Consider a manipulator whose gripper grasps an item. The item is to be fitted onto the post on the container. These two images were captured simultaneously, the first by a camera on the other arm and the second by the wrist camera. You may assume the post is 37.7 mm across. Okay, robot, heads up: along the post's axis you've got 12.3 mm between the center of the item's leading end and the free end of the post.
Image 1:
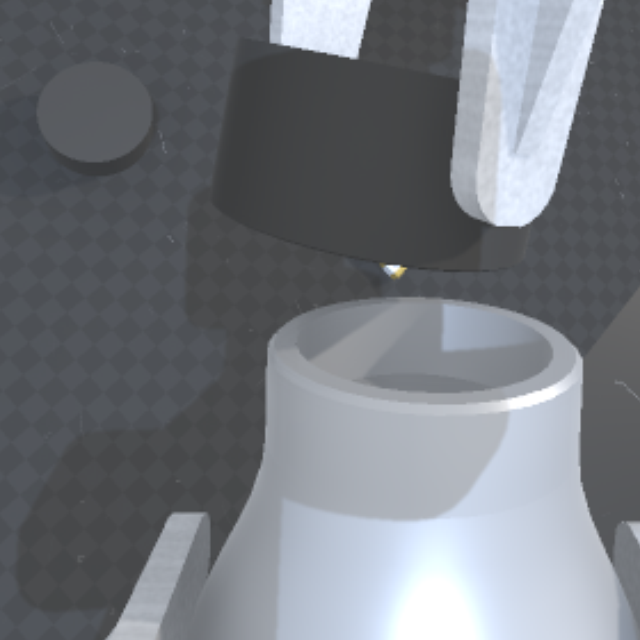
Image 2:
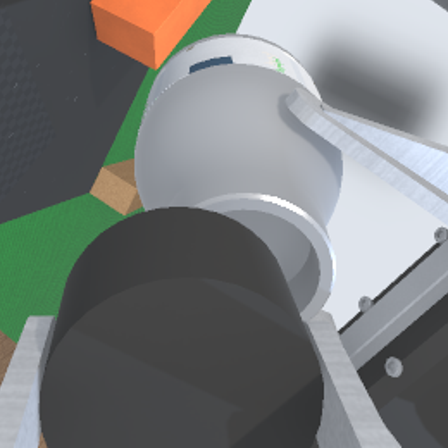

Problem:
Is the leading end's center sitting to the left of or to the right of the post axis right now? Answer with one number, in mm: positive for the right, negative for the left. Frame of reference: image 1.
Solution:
-8
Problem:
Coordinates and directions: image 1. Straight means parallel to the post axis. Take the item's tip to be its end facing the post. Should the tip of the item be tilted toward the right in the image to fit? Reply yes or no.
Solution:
yes
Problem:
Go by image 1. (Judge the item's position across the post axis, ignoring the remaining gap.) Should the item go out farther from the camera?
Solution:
No
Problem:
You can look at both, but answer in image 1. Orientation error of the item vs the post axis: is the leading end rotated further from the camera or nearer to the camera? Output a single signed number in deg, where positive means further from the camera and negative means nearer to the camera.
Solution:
1
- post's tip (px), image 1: (423, 339)
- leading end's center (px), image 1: (367, 221)
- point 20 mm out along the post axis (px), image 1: (429, 177)
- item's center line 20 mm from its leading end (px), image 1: (396, 77)
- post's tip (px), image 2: (245, 273)
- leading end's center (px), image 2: (175, 311)
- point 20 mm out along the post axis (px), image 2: (252, 354)
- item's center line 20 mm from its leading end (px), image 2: (182, 400)
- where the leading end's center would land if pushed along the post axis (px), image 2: (179, 265)
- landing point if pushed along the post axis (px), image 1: (365, 309)
